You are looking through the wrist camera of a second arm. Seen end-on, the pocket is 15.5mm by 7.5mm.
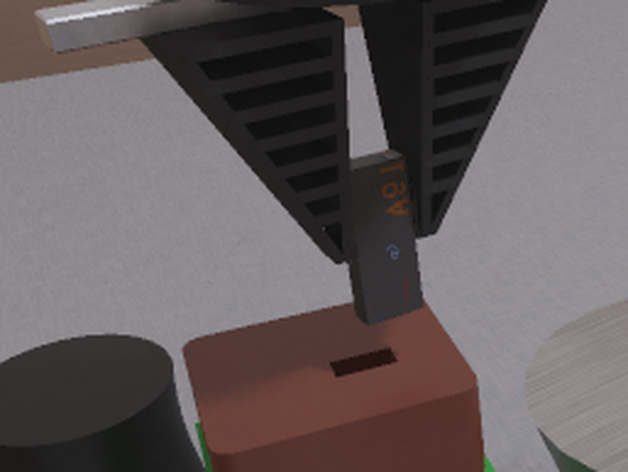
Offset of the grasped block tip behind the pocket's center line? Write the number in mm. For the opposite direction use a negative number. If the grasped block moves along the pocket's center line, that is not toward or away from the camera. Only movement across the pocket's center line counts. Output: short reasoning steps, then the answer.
Tip at (390, 312), pocket at (363, 362)
Gap along the axis ≈ 14.8 mm
Pushed straight in, it lands at (397, 364)
Its miss has a component of 6.9 px toward the viewer
Scale that way ≈ 2.13 px/mm
Offset = 6.9 / 2.13 = 3.2 mm
Final answer: -3.2

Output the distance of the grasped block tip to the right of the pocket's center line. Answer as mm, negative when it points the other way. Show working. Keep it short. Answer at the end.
Tip at (390, 312), pocket at (363, 362)
Gap along the axis ≈ 14.8 mm
Pushed straight in, it lands at (397, 364)
Its miss has a component of 33.0 px to the right
Scale that way ≈ 4.14 px/mm
Offset = 33.0 / 4.14 = 8.0 mm
Final answer: 8.0

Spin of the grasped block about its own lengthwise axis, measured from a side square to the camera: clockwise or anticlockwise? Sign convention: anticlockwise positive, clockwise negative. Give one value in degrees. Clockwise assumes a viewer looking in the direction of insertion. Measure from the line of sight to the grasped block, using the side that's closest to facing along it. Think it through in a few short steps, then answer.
Across its tip, its midline runs from (362, 321) to (417, 302)
Square to the camera, that would run from (359, 316) to (421, 307)
So it's rolled about 23° anticlockwise
Final answer: 23

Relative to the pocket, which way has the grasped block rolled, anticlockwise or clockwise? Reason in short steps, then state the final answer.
Across its tip, its midline runs from (362, 321) to (417, 302)
Matched to the pocket, that would run from (359, 319) to (419, 305)
So it's rolled about 11° anticlockwise
Final answer: Anticlockwise

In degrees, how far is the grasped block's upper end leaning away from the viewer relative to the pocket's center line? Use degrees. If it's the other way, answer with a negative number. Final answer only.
2
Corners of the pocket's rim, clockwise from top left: (328, 362), (389, 347), (398, 362), (336, 377)
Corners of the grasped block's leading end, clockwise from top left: (355, 316), (410, 297), (424, 307), (368, 326)
